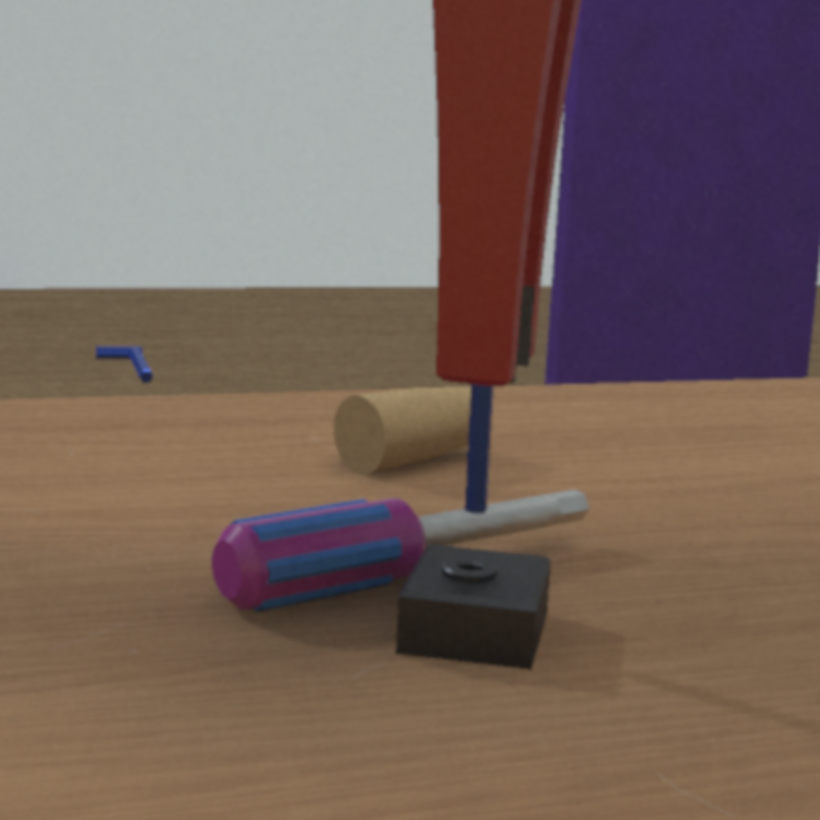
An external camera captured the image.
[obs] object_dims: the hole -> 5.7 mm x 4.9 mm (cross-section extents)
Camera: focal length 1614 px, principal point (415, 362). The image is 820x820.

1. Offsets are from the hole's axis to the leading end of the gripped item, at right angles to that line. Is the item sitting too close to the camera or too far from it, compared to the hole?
Too far

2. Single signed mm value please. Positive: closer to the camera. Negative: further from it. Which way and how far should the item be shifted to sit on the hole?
5

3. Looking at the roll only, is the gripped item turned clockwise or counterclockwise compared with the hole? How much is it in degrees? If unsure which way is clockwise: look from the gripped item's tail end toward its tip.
Unclear from this view: somewhere between 13° clockwise and 23° counterclockwise. I'd look again from closer, or from another side.

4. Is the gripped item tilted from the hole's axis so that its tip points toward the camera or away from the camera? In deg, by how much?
toward, 1°

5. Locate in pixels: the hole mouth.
(470, 565)

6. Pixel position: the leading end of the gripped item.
(475, 511)

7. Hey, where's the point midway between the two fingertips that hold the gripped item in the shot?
(486, 370)

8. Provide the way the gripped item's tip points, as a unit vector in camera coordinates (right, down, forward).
[-0.04, 0.98, 0.20]

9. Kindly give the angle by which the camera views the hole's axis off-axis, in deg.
71°

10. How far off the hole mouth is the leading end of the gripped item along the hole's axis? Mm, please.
11 mm

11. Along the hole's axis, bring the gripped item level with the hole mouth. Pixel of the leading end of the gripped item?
(472, 558)

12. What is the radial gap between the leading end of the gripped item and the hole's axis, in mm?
5 mm
